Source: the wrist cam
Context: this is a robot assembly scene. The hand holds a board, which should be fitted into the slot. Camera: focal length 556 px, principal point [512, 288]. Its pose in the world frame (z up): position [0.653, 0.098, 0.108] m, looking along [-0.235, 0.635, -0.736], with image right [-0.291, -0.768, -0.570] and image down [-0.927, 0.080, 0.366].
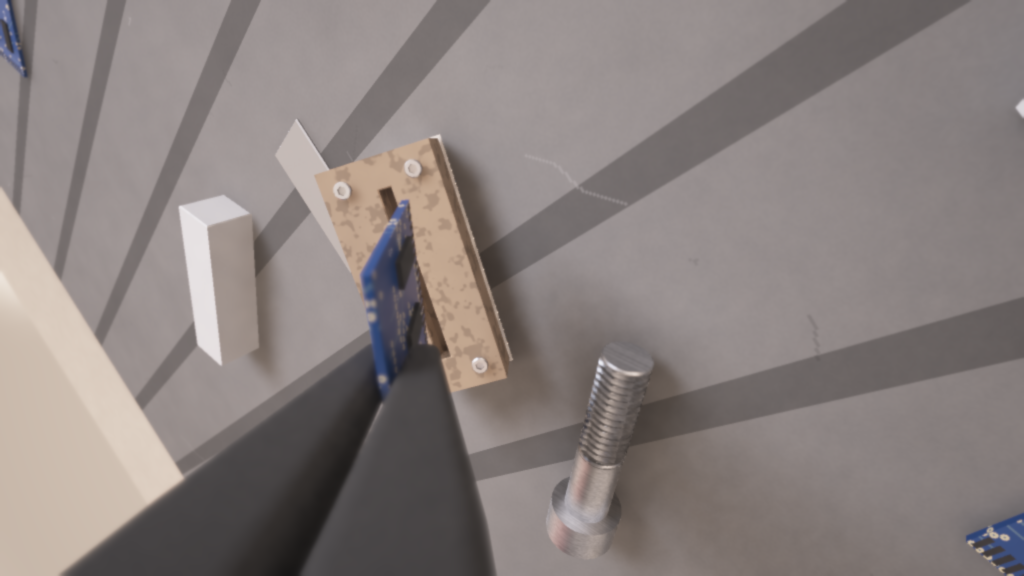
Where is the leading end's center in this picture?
[418, 295]
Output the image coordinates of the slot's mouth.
[416, 277]
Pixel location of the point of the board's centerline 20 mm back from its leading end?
[406, 338]
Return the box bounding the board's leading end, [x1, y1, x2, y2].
[401, 200, 432, 377]
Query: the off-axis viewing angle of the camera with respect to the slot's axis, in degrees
19
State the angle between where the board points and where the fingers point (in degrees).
5
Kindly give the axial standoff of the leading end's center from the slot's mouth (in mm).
14.7
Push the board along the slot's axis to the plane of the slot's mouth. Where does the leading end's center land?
[430, 279]
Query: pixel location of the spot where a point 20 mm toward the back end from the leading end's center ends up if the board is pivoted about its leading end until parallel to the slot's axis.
[396, 324]
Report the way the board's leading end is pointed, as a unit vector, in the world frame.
[0.16, 0.58, -0.79]
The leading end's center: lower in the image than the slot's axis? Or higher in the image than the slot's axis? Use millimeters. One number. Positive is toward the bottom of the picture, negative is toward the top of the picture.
+0.5
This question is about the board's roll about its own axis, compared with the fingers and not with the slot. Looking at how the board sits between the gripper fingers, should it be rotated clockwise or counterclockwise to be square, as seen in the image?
Clockwise
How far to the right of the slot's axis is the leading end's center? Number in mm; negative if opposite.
+3.6
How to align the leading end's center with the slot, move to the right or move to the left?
left
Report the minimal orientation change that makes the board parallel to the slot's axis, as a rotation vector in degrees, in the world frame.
[-2, 8, 5]
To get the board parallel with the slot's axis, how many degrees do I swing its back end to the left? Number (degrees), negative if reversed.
+5
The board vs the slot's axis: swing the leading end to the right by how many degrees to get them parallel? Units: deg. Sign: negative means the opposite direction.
+5
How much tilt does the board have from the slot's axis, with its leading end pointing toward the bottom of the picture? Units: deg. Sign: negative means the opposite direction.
-8
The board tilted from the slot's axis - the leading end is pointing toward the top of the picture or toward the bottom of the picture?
up
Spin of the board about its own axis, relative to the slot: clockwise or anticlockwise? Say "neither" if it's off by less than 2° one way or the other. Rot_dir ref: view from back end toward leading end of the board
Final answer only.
clockwise
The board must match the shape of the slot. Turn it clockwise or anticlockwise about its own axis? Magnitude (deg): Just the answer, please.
14° anticlockwise
